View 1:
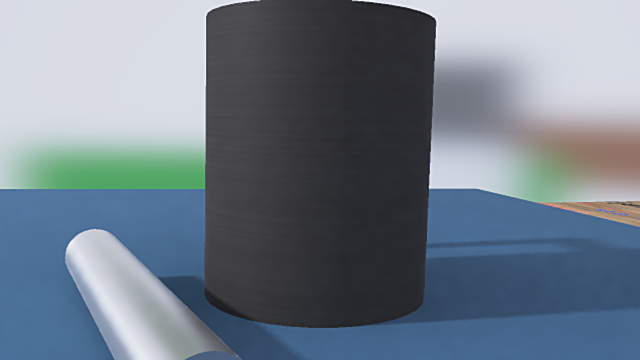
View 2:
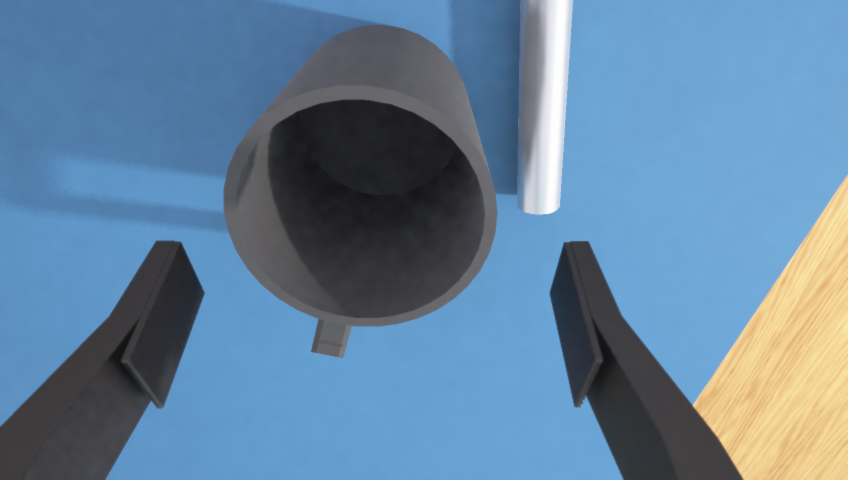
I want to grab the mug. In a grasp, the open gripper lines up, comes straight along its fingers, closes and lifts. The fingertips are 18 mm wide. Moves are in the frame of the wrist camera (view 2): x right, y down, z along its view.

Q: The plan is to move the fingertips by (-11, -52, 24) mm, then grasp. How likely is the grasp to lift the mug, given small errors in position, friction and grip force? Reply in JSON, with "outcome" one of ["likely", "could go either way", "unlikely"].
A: {"outcome": "unlikely"}
